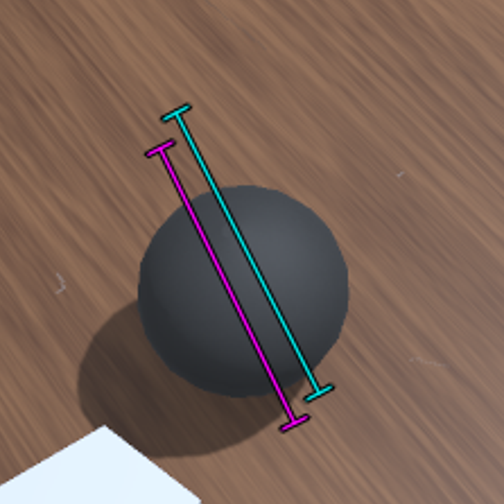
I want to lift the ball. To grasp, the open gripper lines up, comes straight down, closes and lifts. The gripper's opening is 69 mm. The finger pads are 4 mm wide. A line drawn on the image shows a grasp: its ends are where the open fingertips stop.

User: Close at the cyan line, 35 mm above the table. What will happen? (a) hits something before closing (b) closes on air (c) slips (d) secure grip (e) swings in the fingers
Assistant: c
